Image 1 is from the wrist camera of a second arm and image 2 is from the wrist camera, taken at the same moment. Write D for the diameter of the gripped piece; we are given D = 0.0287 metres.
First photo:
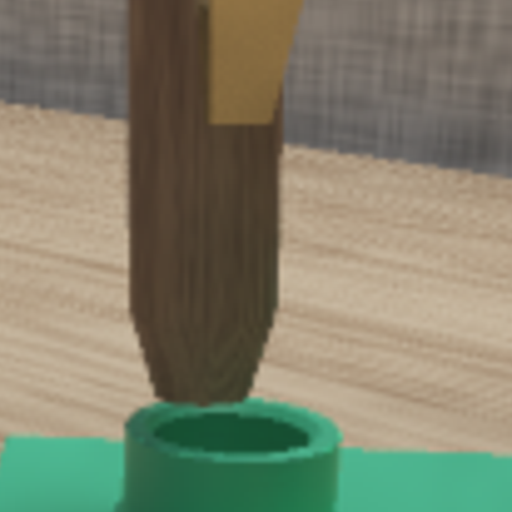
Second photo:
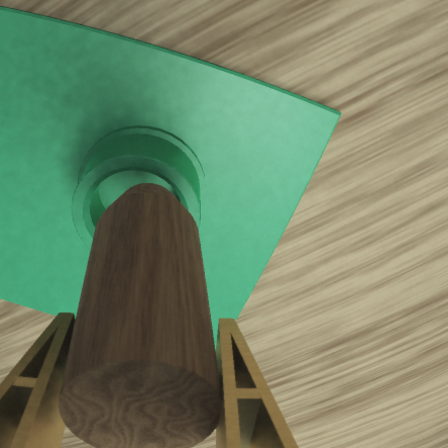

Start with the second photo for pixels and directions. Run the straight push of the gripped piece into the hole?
No. Swing the gripped piece's rear end 3 degrees left, pivoting on its tip. Shift the gripped piece 3.6 mm left and 5.9 mm farther from the camera. Then slide it straight in.

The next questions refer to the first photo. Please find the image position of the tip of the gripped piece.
[201, 395]

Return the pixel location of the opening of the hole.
[233, 426]

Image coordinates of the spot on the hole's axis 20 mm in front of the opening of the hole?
[239, 326]

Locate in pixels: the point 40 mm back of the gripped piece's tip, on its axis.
[204, 187]

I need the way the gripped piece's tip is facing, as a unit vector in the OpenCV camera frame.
[0.02, 0.95, 0.31]

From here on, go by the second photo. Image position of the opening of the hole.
[135, 216]

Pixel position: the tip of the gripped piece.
[147, 210]

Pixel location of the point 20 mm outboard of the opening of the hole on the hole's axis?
[127, 251]

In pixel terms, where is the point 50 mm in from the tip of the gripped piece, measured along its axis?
[143, 321]

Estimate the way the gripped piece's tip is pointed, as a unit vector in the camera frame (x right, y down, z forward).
[0.01, -0.51, 0.86]

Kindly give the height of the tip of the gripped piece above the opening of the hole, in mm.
5.2 mm

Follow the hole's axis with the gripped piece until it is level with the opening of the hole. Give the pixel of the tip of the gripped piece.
[149, 202]

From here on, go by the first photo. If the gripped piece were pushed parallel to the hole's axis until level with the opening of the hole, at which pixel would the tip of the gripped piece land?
[200, 420]

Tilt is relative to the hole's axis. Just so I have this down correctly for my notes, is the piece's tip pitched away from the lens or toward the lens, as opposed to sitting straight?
Toward

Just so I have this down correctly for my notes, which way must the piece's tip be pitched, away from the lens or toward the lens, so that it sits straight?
Away
